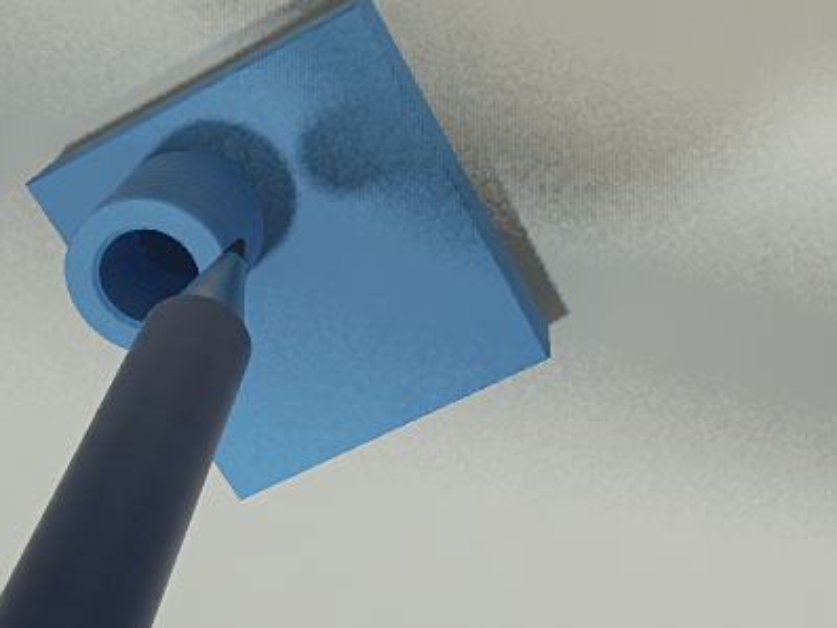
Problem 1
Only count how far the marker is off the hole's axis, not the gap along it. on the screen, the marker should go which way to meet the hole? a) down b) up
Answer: a
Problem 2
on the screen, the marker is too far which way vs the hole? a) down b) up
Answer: b
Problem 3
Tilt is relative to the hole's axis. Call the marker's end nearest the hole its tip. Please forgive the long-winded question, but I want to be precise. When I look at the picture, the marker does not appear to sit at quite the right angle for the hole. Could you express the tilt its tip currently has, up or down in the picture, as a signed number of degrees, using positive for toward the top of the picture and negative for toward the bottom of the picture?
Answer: +8.7°
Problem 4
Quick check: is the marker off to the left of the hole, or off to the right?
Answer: It's off to the right.
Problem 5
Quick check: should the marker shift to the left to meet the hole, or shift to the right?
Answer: It should shift to the left.
